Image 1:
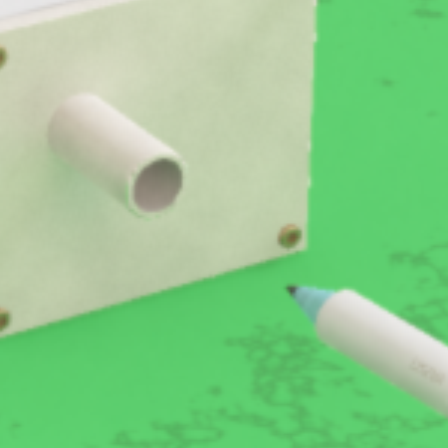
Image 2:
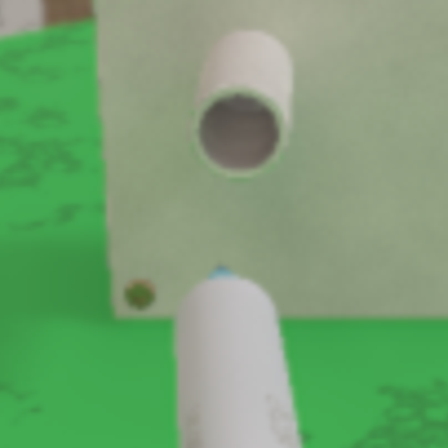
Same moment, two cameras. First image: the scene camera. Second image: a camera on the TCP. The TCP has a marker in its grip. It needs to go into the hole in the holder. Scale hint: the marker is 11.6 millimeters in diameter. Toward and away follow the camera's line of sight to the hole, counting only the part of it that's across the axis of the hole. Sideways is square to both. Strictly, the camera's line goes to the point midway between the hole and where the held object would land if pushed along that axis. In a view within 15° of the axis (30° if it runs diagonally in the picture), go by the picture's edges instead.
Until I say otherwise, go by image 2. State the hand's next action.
Tilt the marker's tail end 6° to the left, pivoting on its leading end. Shift the marker 1.5 mm toward the viewer. Then push it straight in.
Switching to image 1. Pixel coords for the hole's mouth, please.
(157, 185)
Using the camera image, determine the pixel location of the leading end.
(288, 287)
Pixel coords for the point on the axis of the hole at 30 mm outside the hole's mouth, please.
(234, 242)
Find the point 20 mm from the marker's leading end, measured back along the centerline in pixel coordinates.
(353, 326)
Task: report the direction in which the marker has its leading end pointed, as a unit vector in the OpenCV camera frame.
[-0.52, -0.40, 0.75]
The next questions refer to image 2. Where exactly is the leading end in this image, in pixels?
(220, 269)
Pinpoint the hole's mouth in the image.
(238, 132)
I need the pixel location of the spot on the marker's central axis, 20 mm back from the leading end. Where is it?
(228, 341)
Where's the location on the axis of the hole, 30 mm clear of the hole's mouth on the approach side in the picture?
(227, 201)
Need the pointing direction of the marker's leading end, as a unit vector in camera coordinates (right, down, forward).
[-0.10, -0.39, 0.92]
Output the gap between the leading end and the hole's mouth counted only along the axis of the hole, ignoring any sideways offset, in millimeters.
49.3 mm
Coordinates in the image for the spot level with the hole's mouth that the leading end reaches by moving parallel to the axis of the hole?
(239, 142)
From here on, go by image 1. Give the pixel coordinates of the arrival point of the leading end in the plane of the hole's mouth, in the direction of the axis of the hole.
(158, 192)
